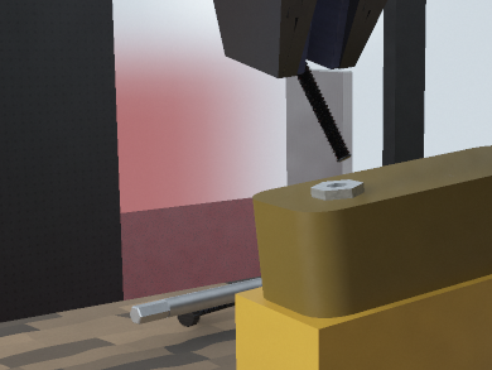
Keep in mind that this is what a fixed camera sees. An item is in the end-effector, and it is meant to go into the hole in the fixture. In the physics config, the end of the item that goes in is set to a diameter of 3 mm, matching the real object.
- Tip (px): [344, 159]
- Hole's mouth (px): [337, 185]
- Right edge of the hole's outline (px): [347, 184]
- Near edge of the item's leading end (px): [344, 158]
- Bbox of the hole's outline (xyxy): [327, 182, 347, 187]
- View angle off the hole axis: 79°
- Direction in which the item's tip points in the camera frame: [0.43, 0.90, 0.00]
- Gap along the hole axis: 0.0048 m
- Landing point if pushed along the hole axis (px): [347, 186]
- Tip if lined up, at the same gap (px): [334, 158]

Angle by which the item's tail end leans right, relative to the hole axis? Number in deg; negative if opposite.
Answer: -21

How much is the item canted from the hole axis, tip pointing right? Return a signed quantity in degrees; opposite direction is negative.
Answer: +21

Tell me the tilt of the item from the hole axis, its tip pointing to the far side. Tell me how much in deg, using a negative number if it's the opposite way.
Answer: -16

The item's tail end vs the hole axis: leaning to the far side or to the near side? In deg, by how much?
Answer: 16° to the far side
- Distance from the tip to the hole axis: 0.0023 m
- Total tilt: 26°
